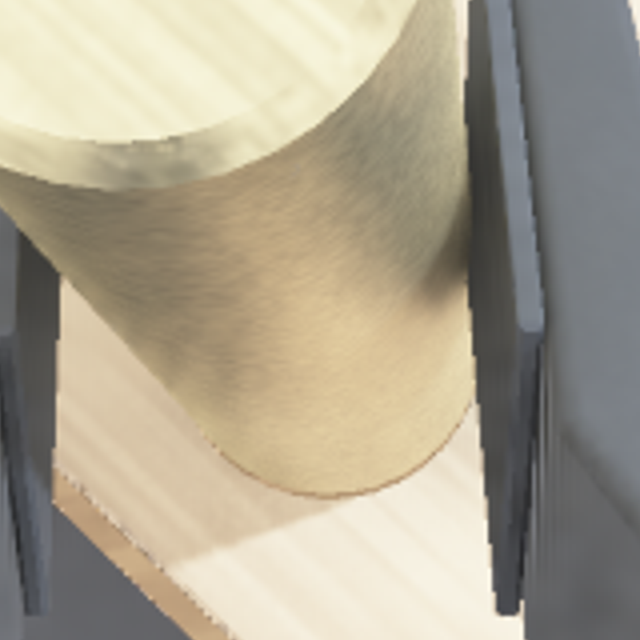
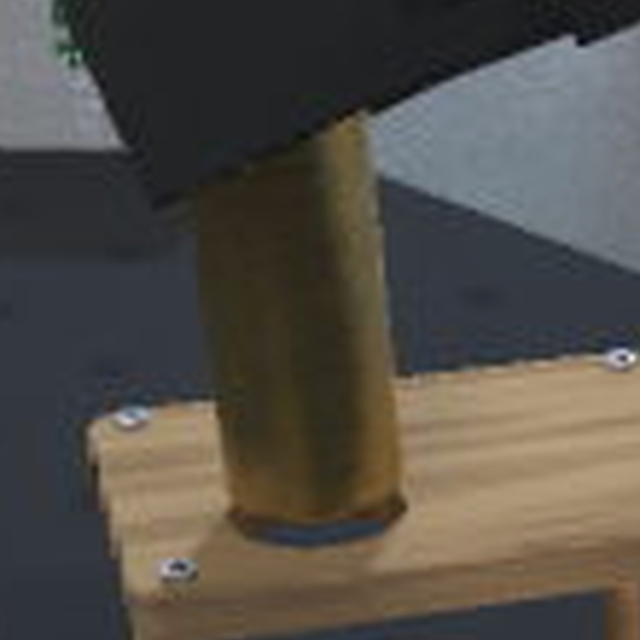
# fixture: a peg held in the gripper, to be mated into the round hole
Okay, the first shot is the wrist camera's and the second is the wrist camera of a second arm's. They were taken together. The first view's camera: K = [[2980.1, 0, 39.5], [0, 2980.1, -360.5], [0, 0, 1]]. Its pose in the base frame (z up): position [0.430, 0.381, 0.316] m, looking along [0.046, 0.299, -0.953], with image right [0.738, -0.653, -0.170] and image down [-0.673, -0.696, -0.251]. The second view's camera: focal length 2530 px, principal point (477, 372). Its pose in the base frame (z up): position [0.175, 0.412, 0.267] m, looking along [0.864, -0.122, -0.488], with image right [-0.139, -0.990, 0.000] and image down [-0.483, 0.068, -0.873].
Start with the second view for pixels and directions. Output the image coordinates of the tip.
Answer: (316, 486)

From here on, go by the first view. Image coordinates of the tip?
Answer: (326, 334)

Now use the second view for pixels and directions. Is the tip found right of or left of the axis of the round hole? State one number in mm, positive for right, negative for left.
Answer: 0

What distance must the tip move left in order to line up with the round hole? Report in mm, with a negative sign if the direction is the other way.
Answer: 0

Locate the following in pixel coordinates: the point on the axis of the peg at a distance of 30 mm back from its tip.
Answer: (287, 244)

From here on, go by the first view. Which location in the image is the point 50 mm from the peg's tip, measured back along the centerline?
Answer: (266, 197)

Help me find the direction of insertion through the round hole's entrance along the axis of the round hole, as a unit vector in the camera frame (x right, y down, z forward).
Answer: [0.07, 0.35, 0.93]

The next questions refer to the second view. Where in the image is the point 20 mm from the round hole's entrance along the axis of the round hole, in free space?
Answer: (306, 348)

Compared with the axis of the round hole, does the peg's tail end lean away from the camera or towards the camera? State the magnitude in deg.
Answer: Towards, 3.4°

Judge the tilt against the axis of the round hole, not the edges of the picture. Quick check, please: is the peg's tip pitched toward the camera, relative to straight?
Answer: No

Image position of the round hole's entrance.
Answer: (317, 510)

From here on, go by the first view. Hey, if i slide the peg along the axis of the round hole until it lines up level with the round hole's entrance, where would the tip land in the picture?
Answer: (325, 340)

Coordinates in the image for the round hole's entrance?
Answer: (325, 339)

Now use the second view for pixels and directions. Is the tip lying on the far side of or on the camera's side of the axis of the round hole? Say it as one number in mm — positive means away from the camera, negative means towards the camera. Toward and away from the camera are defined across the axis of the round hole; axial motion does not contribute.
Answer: 0

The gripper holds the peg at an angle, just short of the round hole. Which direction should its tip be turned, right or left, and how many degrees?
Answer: Left, 2.9 degrees

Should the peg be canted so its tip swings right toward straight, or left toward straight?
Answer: Left

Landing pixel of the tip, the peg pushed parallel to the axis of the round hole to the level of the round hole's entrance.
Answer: (317, 510)
